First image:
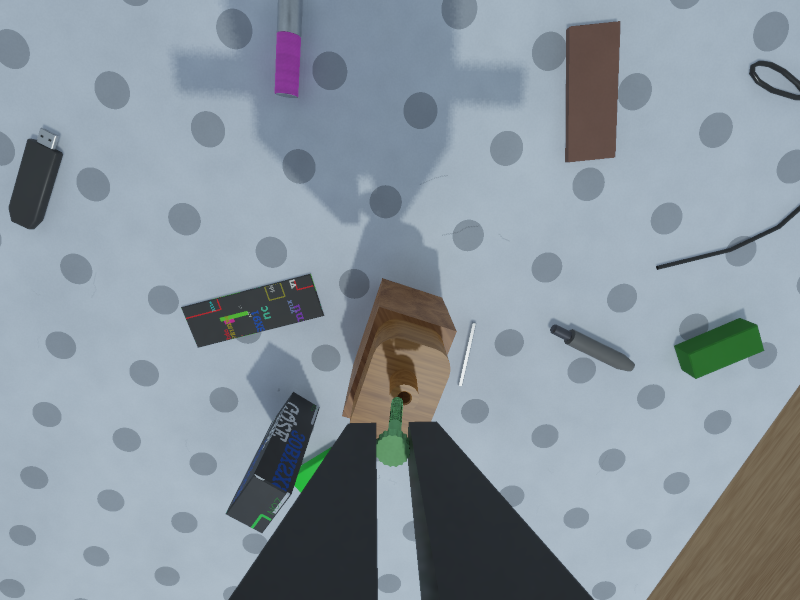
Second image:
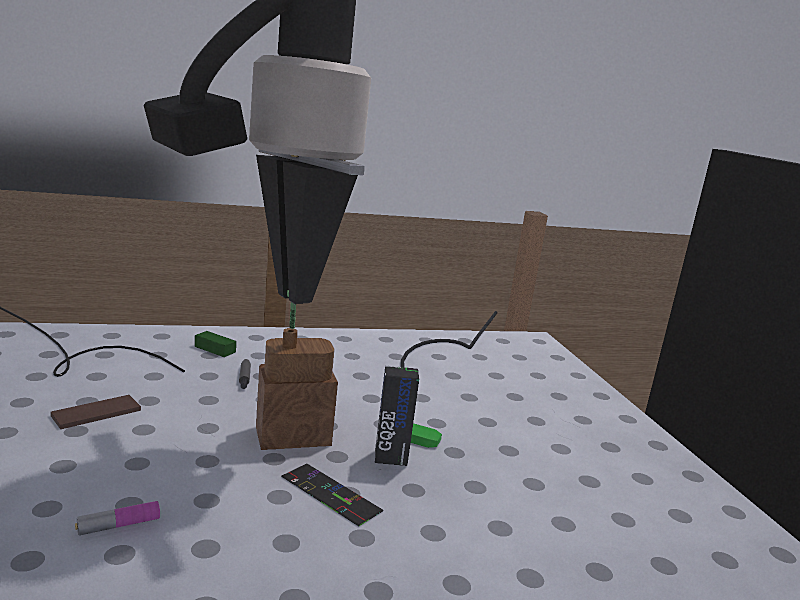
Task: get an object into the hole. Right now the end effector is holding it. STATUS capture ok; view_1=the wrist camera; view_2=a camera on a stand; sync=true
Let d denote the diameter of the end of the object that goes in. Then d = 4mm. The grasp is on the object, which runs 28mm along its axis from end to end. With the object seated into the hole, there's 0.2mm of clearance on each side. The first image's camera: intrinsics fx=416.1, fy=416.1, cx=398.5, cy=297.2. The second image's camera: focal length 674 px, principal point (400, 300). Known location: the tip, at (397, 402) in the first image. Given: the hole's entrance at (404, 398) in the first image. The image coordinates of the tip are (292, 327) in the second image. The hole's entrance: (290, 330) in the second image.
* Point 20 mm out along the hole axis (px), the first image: (405, 432)
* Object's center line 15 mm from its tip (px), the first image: (395, 425)
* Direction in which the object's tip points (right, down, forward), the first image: [0.04, -0.23, 0.97]
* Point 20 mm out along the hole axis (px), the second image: (292, 304)
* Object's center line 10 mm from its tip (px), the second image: (292, 314)
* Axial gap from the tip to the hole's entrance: 3 mm
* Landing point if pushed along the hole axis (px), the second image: (291, 331)
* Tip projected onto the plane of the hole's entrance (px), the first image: (397, 397)
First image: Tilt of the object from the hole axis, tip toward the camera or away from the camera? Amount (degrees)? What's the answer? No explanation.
Away, 2°
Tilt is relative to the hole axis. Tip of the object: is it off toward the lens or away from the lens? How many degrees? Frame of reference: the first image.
Away from the lens, 2°
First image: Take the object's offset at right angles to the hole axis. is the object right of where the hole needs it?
no
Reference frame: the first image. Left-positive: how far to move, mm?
-2 mm
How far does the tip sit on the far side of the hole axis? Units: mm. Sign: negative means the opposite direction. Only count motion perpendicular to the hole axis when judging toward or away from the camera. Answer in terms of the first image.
0
